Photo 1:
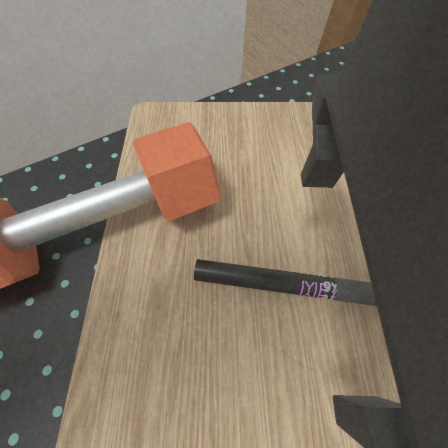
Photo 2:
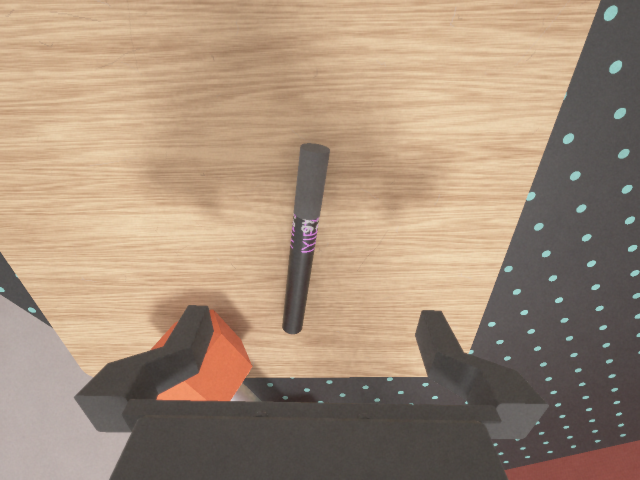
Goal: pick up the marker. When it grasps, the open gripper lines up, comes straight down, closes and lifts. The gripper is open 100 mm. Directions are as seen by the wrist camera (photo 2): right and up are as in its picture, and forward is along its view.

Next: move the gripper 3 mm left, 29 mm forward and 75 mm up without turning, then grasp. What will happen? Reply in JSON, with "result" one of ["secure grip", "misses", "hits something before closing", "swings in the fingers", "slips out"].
{"result": "secure grip"}

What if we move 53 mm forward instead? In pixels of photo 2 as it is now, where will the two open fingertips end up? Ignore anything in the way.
[239, 298] and [392, 302]

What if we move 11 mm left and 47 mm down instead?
[189, 416] and [396, 419]

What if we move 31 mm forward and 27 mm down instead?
[229, 351] and [401, 355]

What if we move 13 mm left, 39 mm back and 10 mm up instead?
[137, 317] and [415, 323]

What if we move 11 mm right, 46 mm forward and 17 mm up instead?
[254, 274] and [412, 277]

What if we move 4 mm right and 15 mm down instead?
[220, 351] and [427, 355]

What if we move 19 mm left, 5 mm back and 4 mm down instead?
[167, 331] and [381, 335]

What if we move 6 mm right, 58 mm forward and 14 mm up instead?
[250, 276] and [400, 280]
